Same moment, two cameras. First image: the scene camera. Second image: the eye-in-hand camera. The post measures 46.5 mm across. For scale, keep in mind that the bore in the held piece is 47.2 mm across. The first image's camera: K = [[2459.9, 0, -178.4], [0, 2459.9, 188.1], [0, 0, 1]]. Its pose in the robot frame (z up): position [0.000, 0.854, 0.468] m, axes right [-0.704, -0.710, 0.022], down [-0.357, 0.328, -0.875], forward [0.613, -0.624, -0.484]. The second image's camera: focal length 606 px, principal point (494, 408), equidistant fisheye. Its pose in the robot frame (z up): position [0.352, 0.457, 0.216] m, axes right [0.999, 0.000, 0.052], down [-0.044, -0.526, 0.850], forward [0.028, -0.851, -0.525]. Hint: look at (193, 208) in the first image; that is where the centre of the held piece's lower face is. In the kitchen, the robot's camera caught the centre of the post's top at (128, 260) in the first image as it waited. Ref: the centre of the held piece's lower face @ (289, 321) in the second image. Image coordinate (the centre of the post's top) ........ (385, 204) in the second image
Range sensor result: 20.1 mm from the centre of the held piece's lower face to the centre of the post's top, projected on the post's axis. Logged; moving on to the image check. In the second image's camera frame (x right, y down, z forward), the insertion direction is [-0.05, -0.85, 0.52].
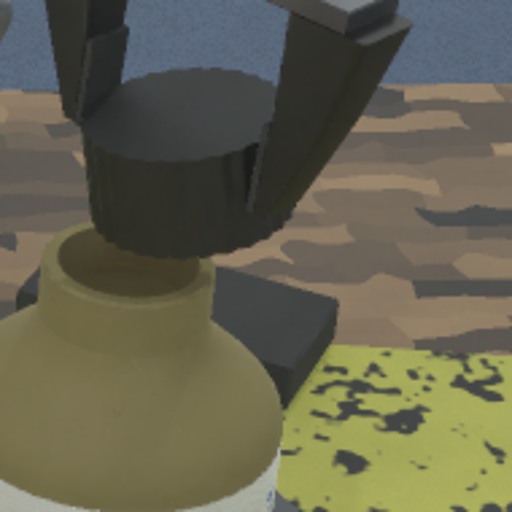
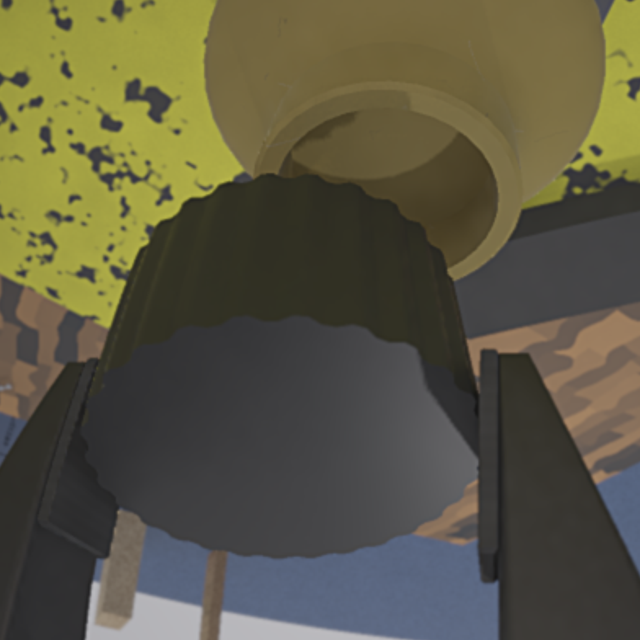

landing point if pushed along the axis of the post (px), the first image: (185, 274)
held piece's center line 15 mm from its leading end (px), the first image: (188, 157)
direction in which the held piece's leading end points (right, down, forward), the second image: [-0.19, -0.77, 0.60]
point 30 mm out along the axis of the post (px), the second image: (371, 343)

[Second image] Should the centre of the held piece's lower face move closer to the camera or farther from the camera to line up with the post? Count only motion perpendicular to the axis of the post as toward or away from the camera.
closer

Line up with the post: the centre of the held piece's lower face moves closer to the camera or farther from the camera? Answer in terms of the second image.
closer

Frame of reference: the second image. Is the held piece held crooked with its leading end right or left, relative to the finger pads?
left

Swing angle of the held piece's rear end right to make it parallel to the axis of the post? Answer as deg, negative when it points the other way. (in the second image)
-6

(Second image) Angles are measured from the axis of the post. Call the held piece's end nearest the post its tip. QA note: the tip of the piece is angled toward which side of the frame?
Left
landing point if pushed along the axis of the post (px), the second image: (307, 235)
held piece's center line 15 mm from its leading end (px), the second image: (285, 394)
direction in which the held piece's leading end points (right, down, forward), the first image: [0.15, 0.88, 0.46]

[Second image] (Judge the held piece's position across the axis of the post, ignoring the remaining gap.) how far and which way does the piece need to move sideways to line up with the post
12.5 mm right

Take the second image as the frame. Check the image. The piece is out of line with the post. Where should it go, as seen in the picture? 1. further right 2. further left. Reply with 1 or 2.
1

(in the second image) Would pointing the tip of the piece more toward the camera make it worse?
No

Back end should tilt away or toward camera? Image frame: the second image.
away

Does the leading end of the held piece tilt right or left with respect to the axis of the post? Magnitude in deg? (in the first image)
10 degrees right

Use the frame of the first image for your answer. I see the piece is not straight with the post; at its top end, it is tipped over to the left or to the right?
It is tipped to the left.

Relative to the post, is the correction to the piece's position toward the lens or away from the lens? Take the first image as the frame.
Away from the lens

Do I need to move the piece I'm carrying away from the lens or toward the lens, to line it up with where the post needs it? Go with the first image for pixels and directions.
I need to move it away from the lens.
